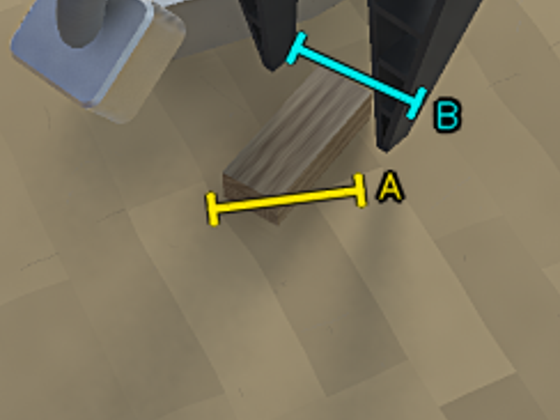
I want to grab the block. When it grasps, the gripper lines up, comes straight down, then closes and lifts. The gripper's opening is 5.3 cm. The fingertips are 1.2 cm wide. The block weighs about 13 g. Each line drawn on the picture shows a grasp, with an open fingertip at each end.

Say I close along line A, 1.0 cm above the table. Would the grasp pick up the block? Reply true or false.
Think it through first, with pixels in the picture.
Open fingertips: [212, 209] and [360, 190]
Way in: clear.
The fingers overlap it by 0.5 cm from their tips.
They only catch its edge, so the first finger pushes it aside.
Answer: false
